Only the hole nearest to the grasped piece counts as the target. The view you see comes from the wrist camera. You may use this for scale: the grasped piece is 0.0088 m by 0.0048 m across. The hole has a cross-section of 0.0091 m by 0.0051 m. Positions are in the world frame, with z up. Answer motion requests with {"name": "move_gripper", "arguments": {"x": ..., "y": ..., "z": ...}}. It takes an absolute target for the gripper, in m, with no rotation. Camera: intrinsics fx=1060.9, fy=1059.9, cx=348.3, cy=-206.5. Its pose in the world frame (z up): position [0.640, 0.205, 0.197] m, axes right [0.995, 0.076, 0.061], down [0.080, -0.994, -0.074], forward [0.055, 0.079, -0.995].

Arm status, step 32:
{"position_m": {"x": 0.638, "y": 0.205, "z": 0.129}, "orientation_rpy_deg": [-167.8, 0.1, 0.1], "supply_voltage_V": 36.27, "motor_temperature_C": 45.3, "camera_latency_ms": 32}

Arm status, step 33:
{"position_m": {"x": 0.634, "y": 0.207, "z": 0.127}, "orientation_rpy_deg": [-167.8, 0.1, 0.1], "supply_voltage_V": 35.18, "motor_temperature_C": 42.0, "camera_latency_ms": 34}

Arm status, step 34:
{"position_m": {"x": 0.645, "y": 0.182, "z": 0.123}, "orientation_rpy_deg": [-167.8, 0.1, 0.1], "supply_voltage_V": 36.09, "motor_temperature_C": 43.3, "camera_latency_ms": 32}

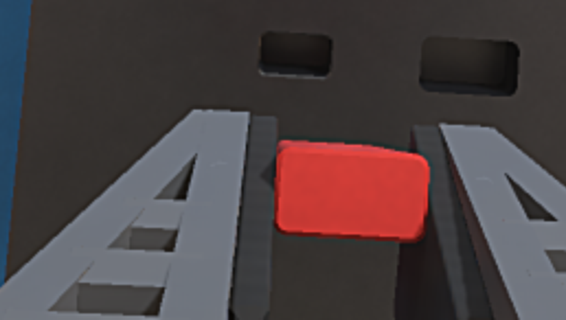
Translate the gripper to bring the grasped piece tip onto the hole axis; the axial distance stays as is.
{"name": "move_gripper", "arguments": {"x": 0.643, "y": 0.184, "z": 0.123}}

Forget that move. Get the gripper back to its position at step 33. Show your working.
Now at {"x": 0.645, "y": 0.182, "z": 0.123}
Move by {"x": -0.011, "y": 0.025, "z": 0.004}
x: 0.645 - 0.011 = 0.634
y: 0.182 + 0.025 = 0.207
z: 0.123 + 0.004 = 0.127
Answer: {"name": "move_gripper", "arguments": {"x": 0.634, "y": 0.207, "z": 0.127}}
